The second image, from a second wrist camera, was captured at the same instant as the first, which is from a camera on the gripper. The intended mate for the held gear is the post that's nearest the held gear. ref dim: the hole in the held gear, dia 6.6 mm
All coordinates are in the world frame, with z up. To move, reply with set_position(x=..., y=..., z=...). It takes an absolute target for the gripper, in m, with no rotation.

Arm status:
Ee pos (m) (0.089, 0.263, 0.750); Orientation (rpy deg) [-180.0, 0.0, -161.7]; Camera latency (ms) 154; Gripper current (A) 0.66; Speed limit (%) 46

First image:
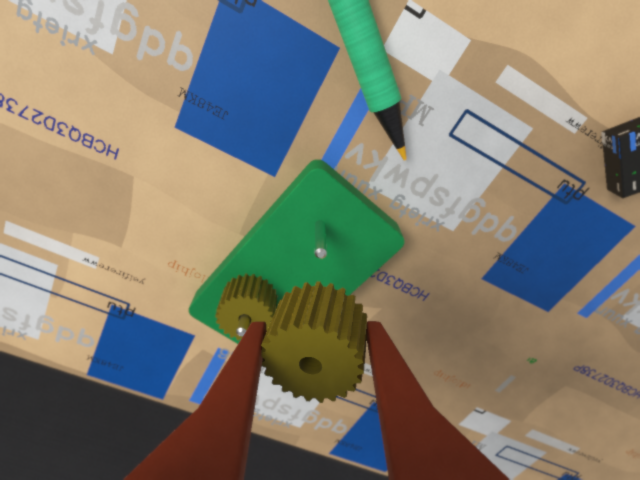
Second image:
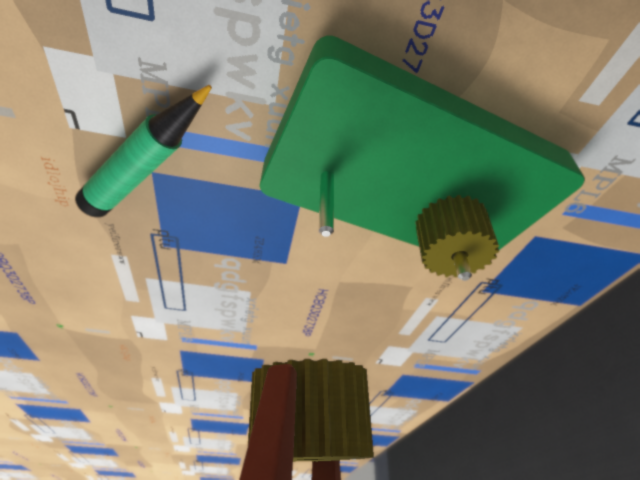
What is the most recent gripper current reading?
0.66 A
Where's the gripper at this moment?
(0.089, 0.263, 0.750)
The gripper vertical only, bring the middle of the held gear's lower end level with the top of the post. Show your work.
Now at (0.089, 0.263, 0.750)
Move by (0.000, 0.000, -0.047)
x: 0.089 + 0.000 = 0.089
y: 0.263 + 0.000 = 0.263
z: 0.750 - 0.047 = 0.703
So: set_position(x=0.089, y=0.263, z=0.703)
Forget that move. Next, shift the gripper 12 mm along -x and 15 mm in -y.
set_position(x=0.077, y=0.248, z=0.750)
